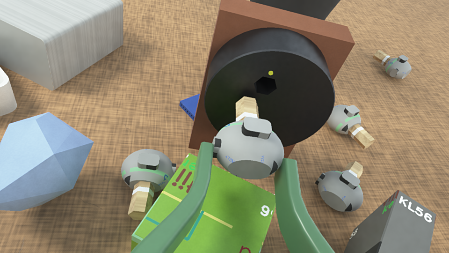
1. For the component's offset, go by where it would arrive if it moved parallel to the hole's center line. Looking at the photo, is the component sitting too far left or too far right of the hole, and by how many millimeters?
Too far left, 8.7 mm
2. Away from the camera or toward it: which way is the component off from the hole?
away
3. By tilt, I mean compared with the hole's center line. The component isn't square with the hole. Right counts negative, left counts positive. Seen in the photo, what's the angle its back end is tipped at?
-2°
